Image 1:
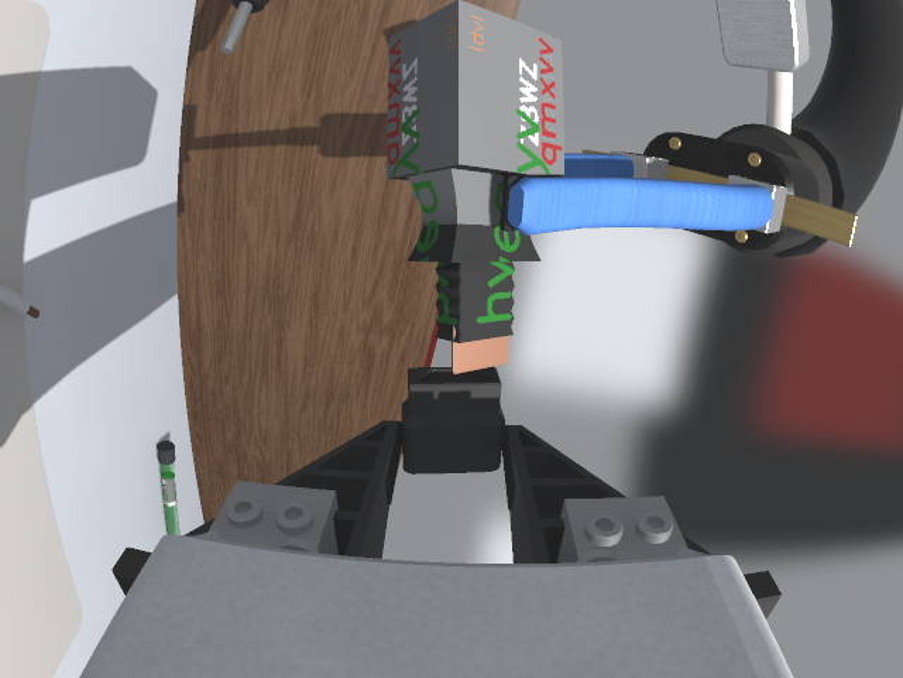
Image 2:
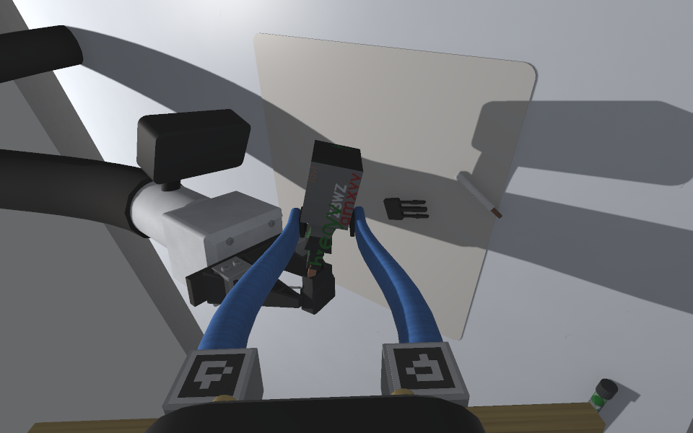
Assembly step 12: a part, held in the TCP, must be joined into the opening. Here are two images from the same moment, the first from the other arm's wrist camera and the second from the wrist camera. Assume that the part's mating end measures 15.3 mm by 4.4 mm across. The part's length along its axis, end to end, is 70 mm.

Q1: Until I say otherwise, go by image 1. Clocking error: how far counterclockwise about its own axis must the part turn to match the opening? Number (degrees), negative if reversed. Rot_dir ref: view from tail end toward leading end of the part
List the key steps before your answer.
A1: Across its leading end, its midline runs from (448, 372) to (499, 362)
Matched to the opening, that would run from (441, 367) to (507, 366)
So it's rolled about 33° counterclockwise
So: -33
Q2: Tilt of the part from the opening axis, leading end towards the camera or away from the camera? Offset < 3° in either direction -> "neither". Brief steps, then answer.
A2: If it were straight, the part would be seen about 62° from end-on
It's seen about 76° from end-on
Its tail end leans 76 - 62 = 14° away from the camera, so its leading end points towards the camera
So: towards
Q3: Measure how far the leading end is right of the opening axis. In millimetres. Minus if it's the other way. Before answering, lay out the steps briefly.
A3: Leading end at (475, 366), opening at (454, 375)
Gap along the axis ≈ 2.2 mm
Pushed straight in, it lands at (474, 376)
Its miss has a component of 20.5 px right
Scale that way ≈ 4.73 px/mm
Offset = 20.5 / 4.73 = 4.3 mm
So: 4.3
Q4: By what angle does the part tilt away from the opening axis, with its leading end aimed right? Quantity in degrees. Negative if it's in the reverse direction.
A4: 2
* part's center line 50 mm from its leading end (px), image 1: (476, 125)
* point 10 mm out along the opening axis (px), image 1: (455, 332)
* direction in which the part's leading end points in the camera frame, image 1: [0.00, 0.98, 0.18]
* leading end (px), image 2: (312, 269)
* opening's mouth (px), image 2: (317, 269)
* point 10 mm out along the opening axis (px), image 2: (316, 254)
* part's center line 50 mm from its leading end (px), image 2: (329, 192)
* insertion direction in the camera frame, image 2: [0.00, 0.92, 0.40]
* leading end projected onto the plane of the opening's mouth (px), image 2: (312, 273)
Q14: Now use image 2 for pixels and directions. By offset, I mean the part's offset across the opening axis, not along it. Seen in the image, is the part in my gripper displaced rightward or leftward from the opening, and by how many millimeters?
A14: Leftward, 3.0 mm
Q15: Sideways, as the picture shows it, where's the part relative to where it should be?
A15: Too far left
